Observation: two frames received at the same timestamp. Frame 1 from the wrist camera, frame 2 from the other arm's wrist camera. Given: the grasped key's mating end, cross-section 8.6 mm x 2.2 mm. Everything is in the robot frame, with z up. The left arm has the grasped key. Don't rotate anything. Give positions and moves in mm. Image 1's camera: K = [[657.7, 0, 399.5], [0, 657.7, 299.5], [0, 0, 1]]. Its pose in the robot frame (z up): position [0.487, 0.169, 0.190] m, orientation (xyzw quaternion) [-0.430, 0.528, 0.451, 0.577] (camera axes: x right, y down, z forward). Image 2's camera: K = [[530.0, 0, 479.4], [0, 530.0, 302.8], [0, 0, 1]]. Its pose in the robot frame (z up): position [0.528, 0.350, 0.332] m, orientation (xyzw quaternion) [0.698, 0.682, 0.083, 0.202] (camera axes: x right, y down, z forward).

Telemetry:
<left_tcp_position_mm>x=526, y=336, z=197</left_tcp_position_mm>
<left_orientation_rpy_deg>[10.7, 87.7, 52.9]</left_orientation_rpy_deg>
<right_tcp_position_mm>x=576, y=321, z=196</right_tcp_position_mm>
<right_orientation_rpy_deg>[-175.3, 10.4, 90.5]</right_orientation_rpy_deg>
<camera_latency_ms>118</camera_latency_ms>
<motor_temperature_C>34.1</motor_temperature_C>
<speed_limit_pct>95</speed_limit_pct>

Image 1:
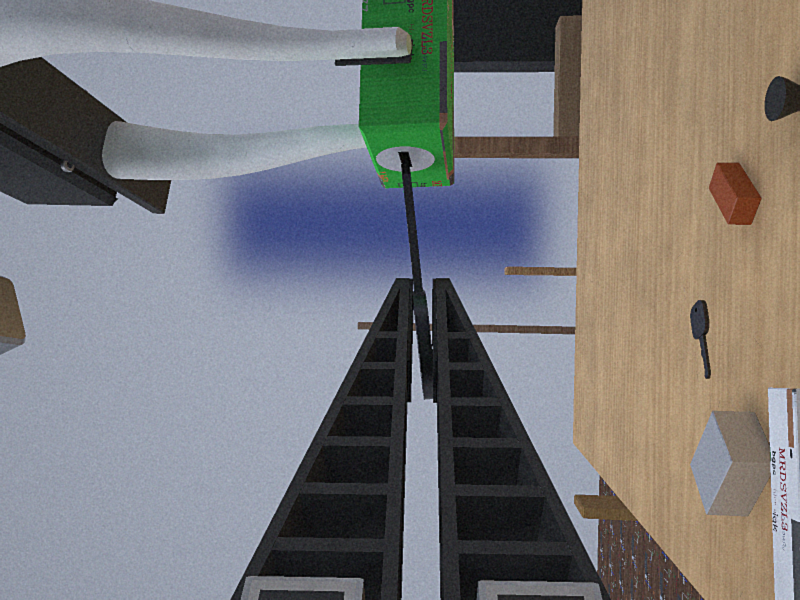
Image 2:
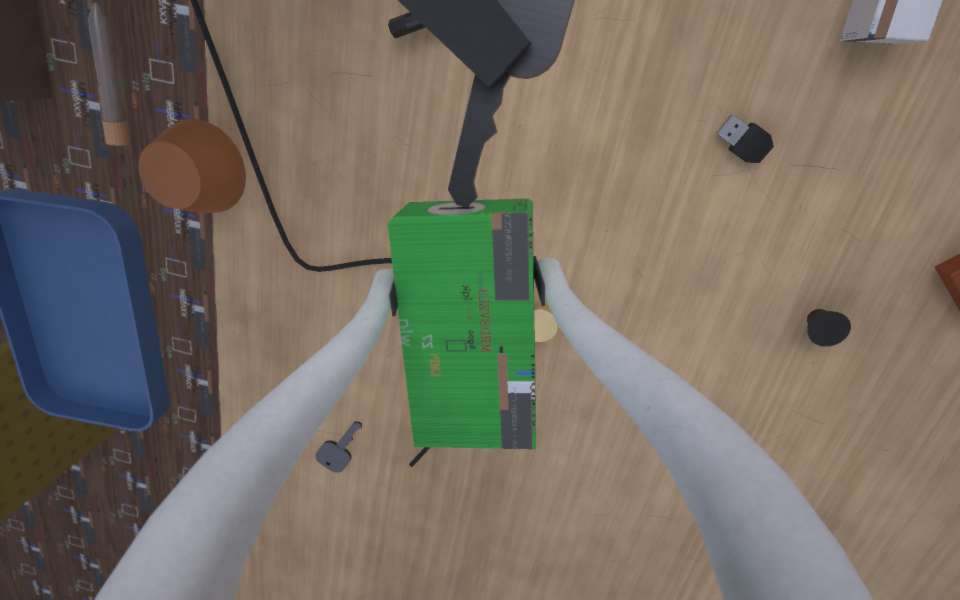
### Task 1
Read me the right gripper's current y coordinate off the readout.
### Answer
321 mm
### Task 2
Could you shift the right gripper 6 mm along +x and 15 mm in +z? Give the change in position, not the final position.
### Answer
x=6, y=0, z=15
